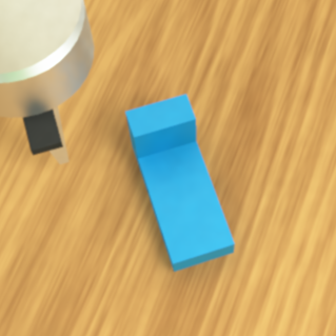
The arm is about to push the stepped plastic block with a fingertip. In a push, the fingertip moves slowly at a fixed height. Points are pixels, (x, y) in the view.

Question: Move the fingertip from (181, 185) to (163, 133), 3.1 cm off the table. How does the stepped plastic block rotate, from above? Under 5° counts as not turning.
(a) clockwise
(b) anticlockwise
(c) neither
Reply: c
